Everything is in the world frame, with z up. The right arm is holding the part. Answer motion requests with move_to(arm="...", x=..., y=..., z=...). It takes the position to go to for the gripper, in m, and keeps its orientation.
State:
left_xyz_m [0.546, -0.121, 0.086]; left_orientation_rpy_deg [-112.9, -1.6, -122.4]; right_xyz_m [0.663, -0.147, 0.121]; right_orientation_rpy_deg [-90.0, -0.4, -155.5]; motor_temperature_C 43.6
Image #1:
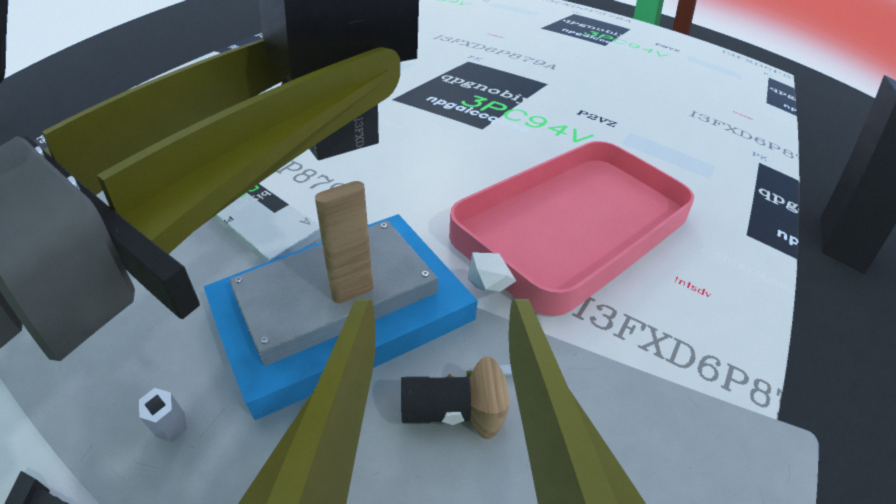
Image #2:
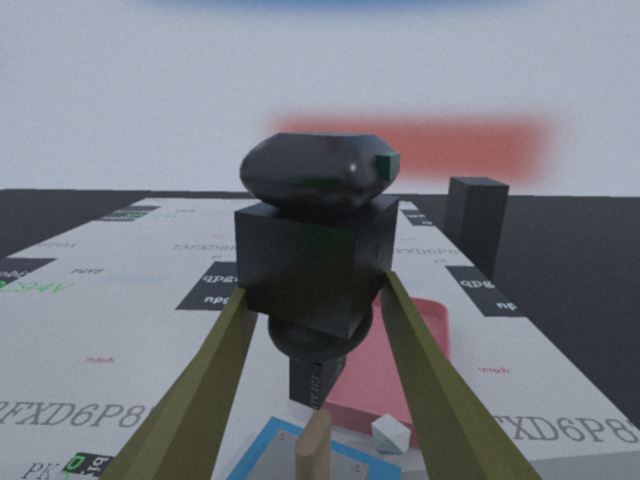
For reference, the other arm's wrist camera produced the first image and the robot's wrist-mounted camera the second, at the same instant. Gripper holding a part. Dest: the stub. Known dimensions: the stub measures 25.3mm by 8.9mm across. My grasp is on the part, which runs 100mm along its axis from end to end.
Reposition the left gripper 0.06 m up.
move_to(arm="left", x=0.546, y=-0.121, z=0.146)

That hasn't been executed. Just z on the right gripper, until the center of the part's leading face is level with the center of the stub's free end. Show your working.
Now at [0.663, -0.147, 0.121]
Move by [0.000, 0.000, -0.024]
x: 0.663 + 0.000 = 0.663
y: -0.147 + 0.000 = -0.147
z: 0.121 - 0.024 = 0.097
Answer: move_to(arm="right", x=0.663, y=-0.147, z=0.097)
